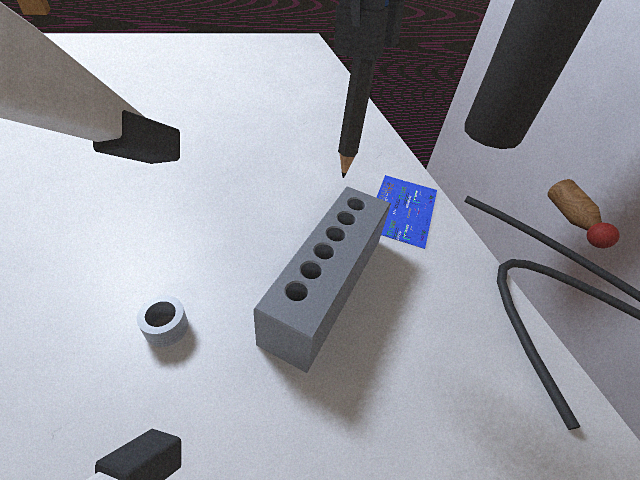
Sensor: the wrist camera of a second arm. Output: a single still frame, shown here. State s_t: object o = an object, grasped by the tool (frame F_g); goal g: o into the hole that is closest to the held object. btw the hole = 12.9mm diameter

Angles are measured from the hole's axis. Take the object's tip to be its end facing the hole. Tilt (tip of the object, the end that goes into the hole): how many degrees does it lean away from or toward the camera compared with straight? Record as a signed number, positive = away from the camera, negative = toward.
-5°
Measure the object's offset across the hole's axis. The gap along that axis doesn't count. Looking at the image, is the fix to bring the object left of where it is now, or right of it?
The fix is to bring it left.
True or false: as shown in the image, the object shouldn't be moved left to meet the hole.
False
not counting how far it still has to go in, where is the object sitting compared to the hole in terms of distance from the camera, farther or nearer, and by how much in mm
farther, 4.3 mm
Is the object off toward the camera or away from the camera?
away from the camera
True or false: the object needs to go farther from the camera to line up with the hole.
False
